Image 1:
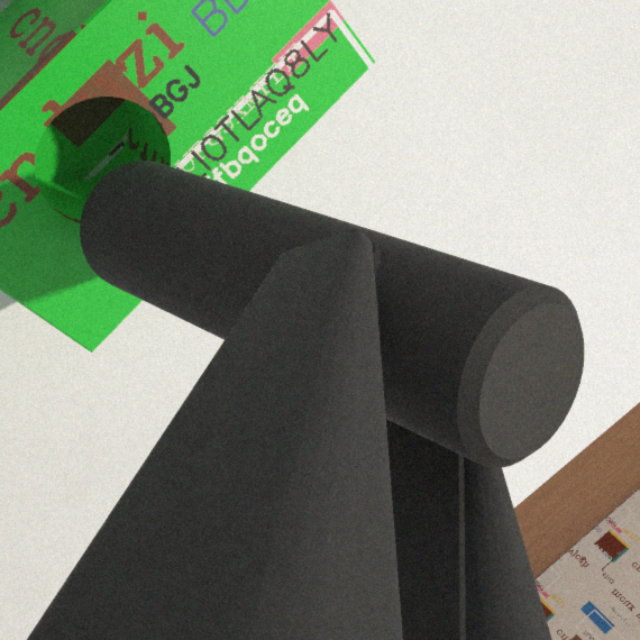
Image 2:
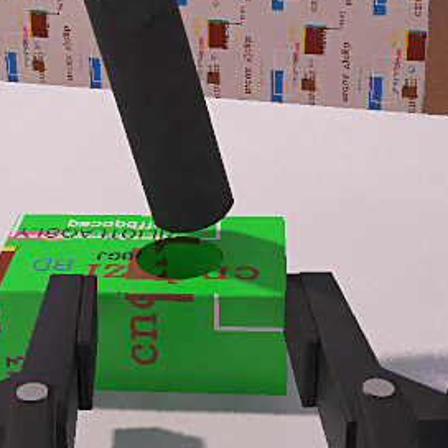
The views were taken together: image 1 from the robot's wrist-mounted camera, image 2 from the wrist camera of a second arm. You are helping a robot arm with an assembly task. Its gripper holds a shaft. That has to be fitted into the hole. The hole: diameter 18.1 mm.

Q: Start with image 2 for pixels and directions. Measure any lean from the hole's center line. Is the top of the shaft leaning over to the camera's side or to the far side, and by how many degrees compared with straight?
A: To the far side, 2 degrees.

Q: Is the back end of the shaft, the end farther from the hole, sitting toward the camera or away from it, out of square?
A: Away from it

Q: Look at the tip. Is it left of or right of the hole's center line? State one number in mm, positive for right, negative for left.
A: 3.5

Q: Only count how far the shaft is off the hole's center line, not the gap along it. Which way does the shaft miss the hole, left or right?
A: right

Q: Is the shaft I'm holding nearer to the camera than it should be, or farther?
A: It's farther than it should be.

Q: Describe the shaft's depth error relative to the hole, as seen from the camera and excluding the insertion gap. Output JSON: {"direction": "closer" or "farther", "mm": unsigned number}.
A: {"direction": "farther", "mm": 5.5}

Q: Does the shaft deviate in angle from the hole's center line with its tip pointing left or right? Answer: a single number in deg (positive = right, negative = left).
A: 14
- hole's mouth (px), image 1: [105, 163]
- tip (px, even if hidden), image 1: [136, 224]
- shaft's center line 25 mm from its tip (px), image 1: [248, 268]
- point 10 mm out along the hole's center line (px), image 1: [131, 190]
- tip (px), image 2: [195, 216]
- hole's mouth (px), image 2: [179, 257]
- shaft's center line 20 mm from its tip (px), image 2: [169, 129]
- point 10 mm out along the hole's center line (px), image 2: [178, 213]
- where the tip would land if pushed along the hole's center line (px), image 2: [195, 243]
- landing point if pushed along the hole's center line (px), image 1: [119, 205]
